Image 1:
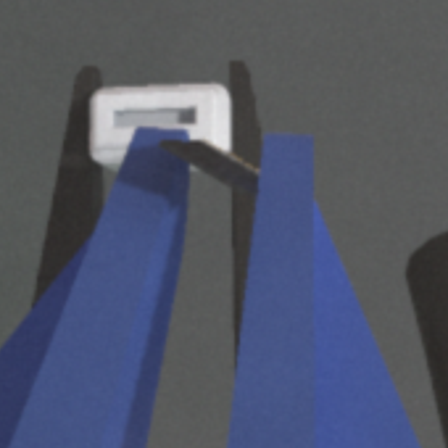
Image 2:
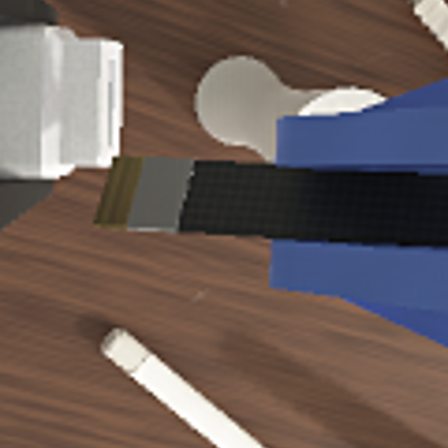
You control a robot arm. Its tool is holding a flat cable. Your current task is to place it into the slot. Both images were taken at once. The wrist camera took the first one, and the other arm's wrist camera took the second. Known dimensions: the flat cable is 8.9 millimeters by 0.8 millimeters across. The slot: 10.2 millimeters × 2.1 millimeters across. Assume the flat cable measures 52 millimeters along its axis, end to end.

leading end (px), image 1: (234, 159)
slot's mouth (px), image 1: (153, 116)
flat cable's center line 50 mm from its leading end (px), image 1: (208, 169)
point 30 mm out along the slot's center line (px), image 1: (118, 79)
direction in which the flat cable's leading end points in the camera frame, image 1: [-0.06, 0.15, 0.99]
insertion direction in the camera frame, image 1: [-0.05, 0.25, 0.97]
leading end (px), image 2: (104, 190)
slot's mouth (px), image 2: (112, 103)
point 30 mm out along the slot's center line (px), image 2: (364, 108)
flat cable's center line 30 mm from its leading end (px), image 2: (361, 205)
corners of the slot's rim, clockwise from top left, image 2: (110, 59), (116, 60), (114, 145), (108, 146)
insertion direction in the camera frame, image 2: [-0.98, -0.02, 0.18]
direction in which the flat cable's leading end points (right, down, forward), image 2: [-0.96, -0.03, 0.28]
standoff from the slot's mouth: 1.4 mm
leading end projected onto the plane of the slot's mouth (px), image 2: (92, 190)
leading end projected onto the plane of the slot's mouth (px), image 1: (235, 160)
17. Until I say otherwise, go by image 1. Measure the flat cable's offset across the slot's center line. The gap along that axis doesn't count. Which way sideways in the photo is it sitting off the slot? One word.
right
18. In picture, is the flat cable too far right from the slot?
Yes
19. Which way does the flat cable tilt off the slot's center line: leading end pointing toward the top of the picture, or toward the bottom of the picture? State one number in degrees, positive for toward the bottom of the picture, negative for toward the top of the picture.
-6.0
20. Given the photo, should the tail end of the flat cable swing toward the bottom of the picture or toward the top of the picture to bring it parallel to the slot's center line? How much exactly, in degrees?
up, 6.0°
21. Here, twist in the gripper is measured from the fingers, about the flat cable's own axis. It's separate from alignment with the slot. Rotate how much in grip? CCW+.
+26.8°
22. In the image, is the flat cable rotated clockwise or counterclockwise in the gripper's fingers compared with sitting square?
clockwise
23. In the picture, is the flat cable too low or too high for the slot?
It's too low in the picture.
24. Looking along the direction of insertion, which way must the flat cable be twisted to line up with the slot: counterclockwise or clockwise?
counterclockwise
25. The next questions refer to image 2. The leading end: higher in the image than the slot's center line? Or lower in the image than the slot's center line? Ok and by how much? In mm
lower, 10.2 mm
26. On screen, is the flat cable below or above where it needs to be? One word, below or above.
below
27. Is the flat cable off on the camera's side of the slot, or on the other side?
the camera's side
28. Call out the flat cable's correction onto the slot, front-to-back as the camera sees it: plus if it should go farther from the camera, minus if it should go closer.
+5.5 mm
